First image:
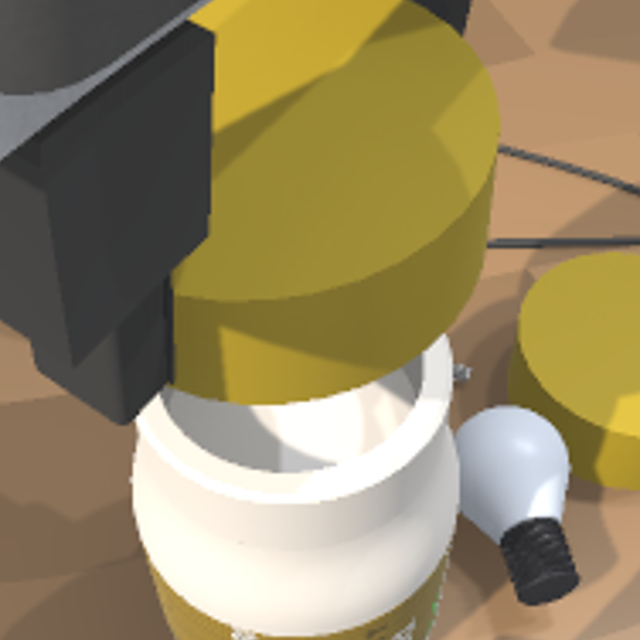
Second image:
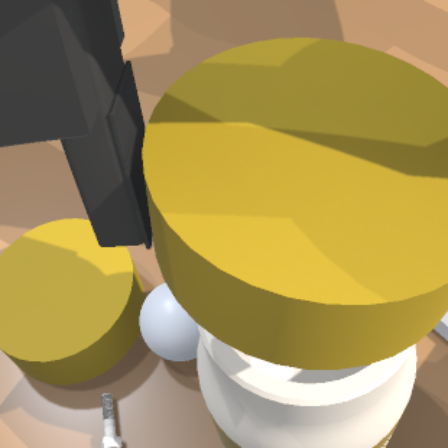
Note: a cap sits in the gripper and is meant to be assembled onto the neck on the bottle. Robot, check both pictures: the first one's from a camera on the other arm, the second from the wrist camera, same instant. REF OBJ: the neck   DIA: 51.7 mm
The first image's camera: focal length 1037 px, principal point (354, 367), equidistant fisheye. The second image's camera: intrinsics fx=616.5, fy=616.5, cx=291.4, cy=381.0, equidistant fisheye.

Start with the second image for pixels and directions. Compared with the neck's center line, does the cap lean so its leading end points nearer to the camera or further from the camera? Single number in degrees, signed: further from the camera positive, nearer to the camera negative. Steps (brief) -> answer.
If it were straight, the cap would be seen about 36° from end-on
It's seen about 38° from end-on
Its back end leans 38 - 36 = 2° further from the camera, so its leading end points nearer to the camera
Final answer: -2
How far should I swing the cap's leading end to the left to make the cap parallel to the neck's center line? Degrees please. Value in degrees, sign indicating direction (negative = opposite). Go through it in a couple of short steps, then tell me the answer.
Leading end at (312, 226)
20 mm back along its center line: (329, 151)
If it were straight, that would be at (315, 152)
The difference has a component of 14.0 px to the right
At about 6.4 px/mm, that's 14.0 / 6.4 = 2.2 mm
Its back end leans asin(2.2 / 20) = 6° that way, so its leading end points to the left
Final answer: -6
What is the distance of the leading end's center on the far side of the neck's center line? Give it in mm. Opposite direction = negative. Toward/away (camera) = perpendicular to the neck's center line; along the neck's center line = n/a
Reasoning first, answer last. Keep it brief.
The second image: leading end at (312, 226), neck at (309, 295)
The first image: leading end at (276, 225), neck at (289, 359)
Let g be the gap along the axis, d the offset away from the second image's camera, and s the offset to the right in the second image
s ≈ 0.1 mm
In the second image it looks 12.7 mm out along the axis: 0.49 g + 0.87 d = 12.7
In the first image it looks 18.5 mm out along the axis: 0.63 g - 0.5 d - 0.59 s = 18.5
Solving: g = 28.4 mm, d = -1.4 mm
Final answer: -1.4
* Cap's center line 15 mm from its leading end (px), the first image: (266, 148)
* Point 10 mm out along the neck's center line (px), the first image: (287, 317)
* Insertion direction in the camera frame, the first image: [-0.02, 0.63, 0.78]
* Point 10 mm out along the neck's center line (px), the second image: (310, 271)
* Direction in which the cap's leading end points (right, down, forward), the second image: [-0.11, 0.38, 0.92]
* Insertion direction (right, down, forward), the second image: [0.01, 0.37, 0.93]
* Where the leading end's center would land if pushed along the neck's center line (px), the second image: (309, 300)
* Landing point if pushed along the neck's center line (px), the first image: (283, 356)
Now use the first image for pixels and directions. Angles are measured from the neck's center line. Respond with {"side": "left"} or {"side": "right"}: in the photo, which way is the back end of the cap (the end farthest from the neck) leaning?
{"side": "left"}
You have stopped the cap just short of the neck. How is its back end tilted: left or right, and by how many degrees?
Left, 3°
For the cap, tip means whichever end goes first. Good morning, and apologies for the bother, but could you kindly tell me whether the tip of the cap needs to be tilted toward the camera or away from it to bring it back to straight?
Toward
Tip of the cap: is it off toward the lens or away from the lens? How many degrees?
Away from the lens, 6°
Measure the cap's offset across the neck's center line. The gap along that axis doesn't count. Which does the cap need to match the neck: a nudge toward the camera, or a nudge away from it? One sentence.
It needs a nudge toward the camera.
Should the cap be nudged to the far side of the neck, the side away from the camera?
No
